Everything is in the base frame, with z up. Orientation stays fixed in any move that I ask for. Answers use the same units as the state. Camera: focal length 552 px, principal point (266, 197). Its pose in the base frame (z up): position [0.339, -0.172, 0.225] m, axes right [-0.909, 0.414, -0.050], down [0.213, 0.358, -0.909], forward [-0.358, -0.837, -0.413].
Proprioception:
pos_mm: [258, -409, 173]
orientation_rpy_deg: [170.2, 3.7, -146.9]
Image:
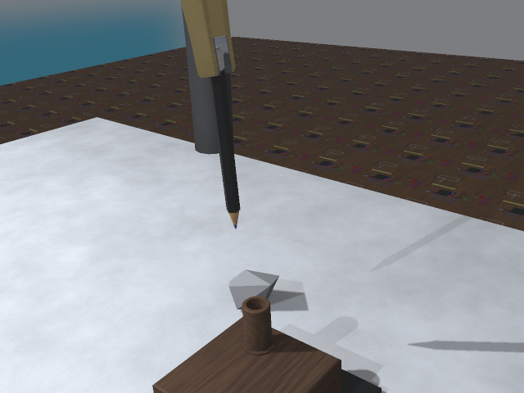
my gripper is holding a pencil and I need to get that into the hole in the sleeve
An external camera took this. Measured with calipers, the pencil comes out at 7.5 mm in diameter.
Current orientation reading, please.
[170.2, 3.7, -146.9]
